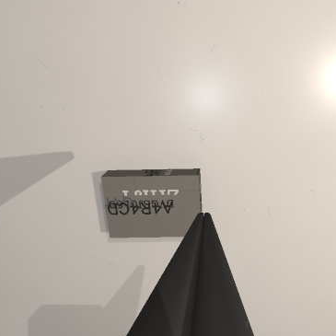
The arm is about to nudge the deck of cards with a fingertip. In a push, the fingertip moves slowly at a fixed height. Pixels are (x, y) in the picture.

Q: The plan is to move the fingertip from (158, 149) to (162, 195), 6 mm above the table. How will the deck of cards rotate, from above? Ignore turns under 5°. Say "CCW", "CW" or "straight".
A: CW
